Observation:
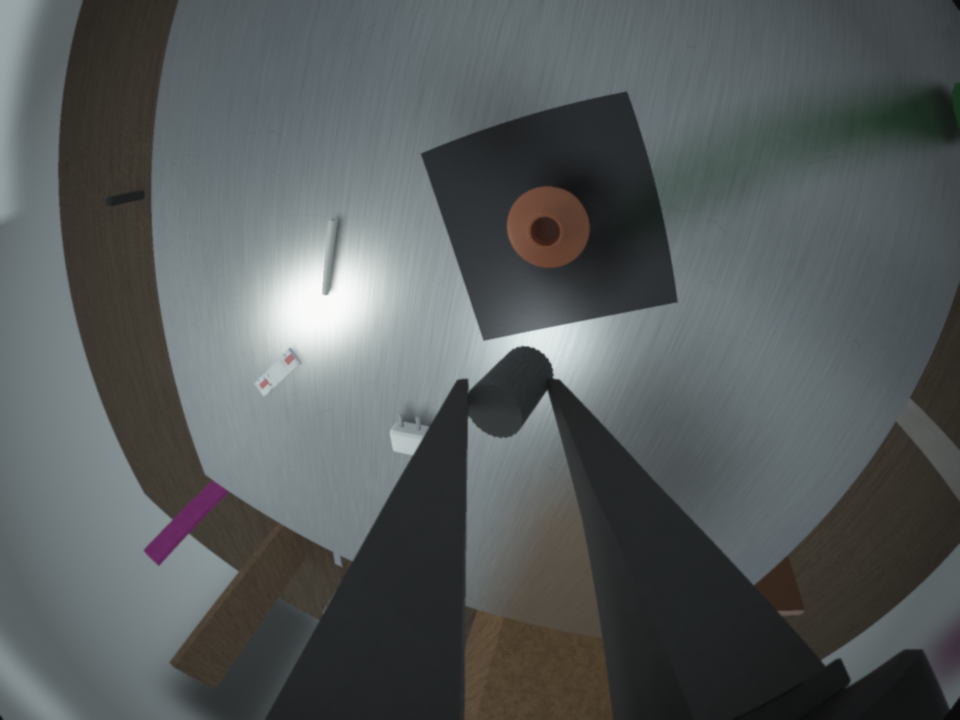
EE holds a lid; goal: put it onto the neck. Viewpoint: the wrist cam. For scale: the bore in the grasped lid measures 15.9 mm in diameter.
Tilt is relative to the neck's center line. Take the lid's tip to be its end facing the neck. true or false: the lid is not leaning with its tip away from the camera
true
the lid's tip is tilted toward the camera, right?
yes
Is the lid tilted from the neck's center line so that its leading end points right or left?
Right
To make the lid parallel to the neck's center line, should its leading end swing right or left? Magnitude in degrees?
14 degrees left
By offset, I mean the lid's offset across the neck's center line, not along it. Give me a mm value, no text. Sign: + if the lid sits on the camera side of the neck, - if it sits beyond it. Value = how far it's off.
-46
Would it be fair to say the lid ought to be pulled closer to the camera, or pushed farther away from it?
pulled
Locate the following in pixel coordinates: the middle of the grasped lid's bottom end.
(528, 370)
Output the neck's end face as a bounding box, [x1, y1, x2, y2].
[527, 213, 563, 249]
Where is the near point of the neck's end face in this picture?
(550, 214)
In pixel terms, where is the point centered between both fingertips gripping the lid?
(508, 383)
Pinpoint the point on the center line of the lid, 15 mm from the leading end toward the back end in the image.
(511, 390)
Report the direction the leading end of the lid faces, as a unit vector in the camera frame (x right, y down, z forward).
[0.50, -0.42, 0.76]
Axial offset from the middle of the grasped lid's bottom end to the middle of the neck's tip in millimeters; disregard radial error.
Can't tell exactly from nearly end-on: about 14 to 30 mm. A look from the side would settle it.
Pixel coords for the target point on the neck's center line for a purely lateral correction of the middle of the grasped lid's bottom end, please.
(539, 239)
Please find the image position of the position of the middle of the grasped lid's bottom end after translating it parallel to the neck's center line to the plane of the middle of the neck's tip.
(535, 344)
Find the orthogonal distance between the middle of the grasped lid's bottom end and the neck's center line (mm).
48
